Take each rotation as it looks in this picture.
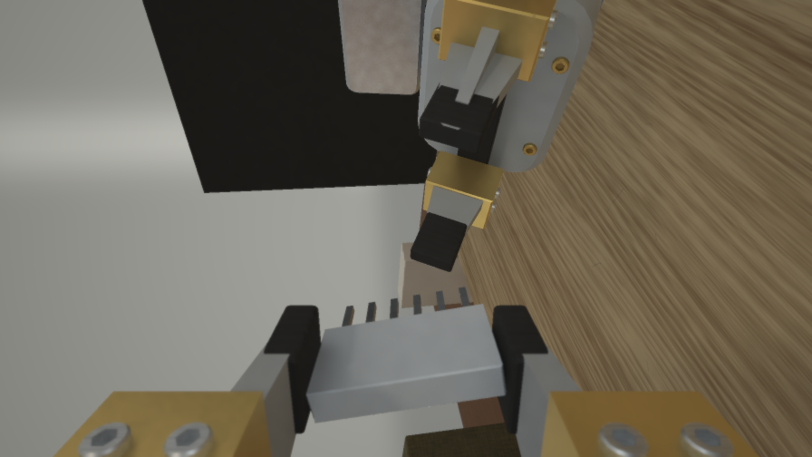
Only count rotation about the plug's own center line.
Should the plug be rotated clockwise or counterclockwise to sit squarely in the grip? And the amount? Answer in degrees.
11° clockwise
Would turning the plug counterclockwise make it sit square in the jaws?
no
